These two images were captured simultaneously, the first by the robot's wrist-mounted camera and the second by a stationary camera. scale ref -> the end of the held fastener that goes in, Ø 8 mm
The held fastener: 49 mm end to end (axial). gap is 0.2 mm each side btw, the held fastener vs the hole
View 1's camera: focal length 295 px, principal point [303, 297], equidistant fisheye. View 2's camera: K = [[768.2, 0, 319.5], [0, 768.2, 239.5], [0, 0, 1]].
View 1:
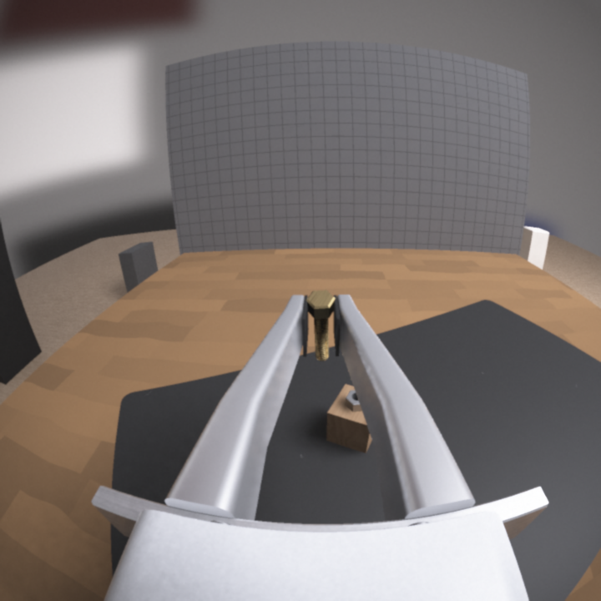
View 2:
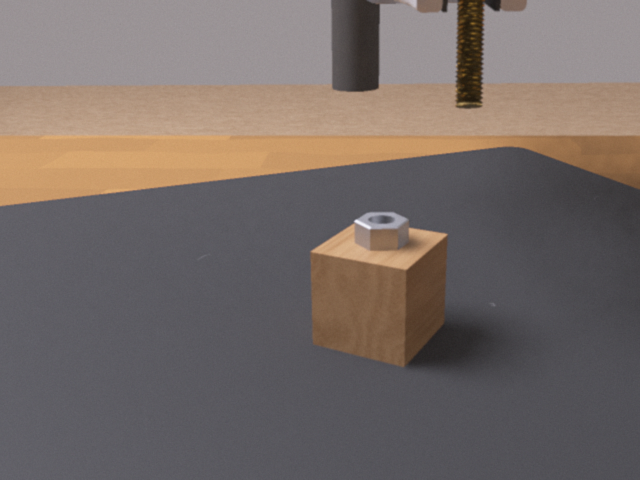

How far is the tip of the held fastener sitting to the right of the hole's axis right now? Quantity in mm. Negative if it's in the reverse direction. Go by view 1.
-24
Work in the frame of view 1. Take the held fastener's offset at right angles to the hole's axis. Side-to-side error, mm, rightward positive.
-24 mm
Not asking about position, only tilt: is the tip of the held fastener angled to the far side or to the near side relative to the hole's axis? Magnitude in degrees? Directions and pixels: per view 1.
19° to the far side
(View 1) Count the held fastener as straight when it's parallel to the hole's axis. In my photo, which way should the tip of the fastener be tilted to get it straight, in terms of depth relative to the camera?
Toward the camera
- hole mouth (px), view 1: [357, 396]
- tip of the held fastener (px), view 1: [321, 356]
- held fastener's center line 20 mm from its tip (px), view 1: [321, 335]
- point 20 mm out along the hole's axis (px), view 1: [360, 373]
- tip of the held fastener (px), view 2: [468, 106]
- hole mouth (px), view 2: [381, 219]
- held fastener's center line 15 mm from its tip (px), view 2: [469, 53]
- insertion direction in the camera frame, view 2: [0.02, 0.94, 0.35]
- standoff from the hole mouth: 34 mm
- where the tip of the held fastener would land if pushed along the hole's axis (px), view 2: [463, 220]
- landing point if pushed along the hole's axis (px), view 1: [321, 396]
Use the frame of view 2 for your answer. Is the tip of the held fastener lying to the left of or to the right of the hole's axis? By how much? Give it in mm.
24 mm right
